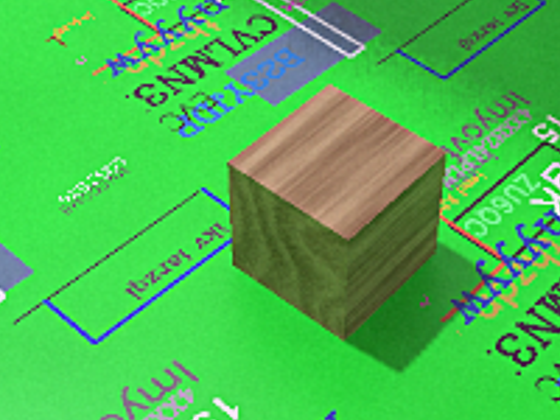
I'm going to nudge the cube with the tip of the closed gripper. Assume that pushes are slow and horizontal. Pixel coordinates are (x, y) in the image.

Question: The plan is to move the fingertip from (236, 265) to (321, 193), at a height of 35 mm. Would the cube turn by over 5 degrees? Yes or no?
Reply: No
